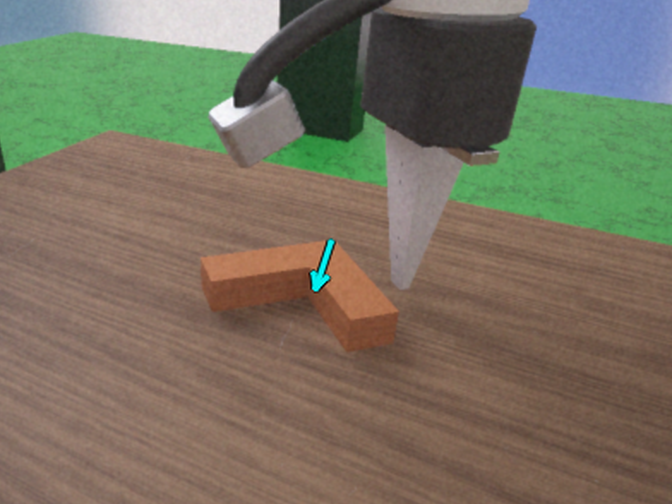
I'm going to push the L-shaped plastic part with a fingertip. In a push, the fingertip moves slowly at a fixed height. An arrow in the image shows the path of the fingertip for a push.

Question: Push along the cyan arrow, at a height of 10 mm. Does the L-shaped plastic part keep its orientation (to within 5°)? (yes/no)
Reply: no
